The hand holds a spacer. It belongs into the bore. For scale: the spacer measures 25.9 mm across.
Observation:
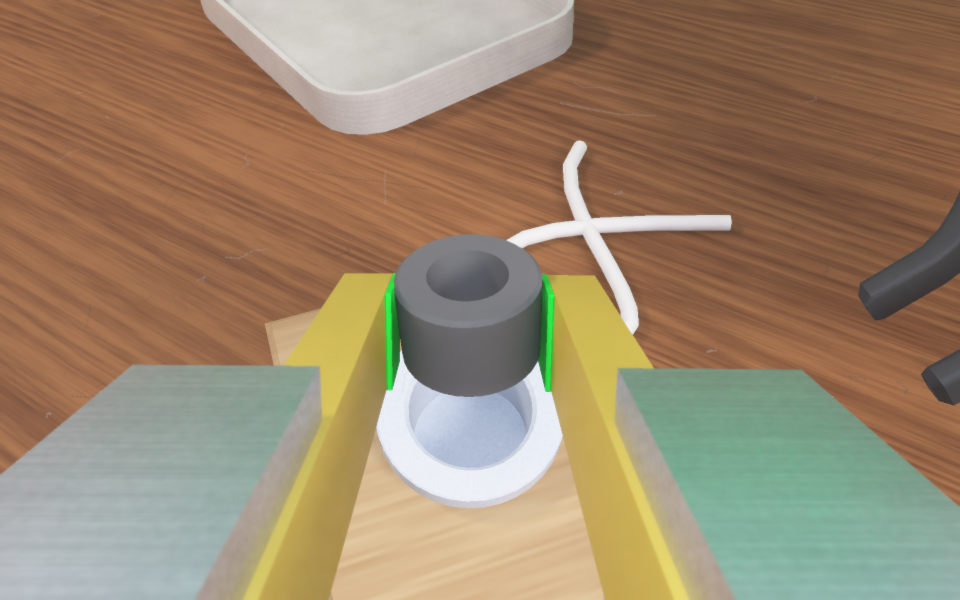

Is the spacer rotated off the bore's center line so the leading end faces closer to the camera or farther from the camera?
closer
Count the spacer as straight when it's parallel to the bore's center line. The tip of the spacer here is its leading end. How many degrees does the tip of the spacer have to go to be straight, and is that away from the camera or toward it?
19°, away from the camera
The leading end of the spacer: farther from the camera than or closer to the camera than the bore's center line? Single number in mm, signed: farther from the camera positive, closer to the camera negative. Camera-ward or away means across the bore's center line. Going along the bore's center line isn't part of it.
-2.3
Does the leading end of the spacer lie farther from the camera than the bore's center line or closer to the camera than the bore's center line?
closer
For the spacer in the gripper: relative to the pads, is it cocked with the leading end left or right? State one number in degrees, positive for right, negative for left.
3
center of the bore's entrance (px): (470, 406)
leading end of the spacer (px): (471, 346)
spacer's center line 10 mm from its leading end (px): (469, 305)
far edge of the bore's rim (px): (471, 350)
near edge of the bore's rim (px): (469, 466)
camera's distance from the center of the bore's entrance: 18.0 cm
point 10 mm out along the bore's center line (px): (470, 387)
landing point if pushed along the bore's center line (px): (470, 415)
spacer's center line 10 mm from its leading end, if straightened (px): (471, 319)
